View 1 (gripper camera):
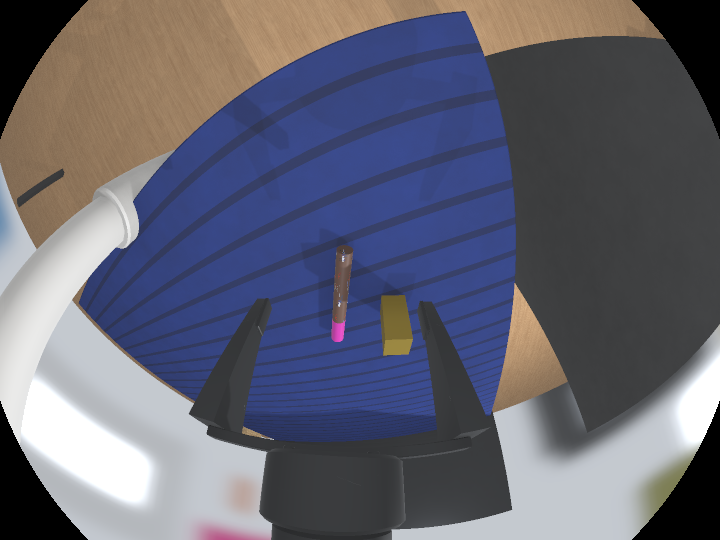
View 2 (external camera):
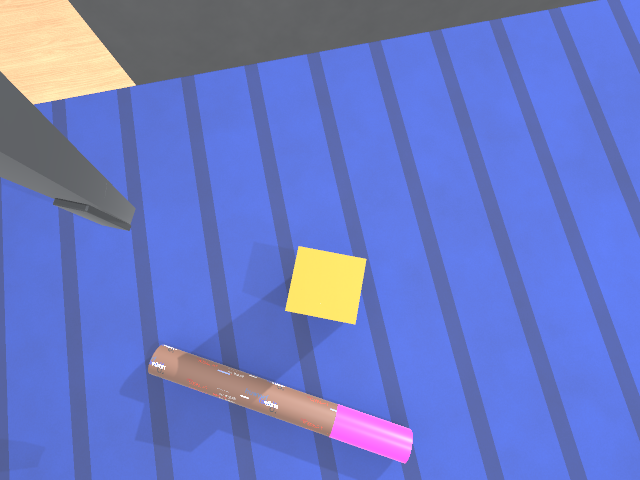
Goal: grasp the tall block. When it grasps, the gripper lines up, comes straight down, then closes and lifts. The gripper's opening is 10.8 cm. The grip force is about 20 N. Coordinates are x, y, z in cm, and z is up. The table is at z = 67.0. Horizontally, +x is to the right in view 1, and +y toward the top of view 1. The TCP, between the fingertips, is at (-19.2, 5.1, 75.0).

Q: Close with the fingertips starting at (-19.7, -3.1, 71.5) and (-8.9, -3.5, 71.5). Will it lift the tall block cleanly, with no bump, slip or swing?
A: Yes
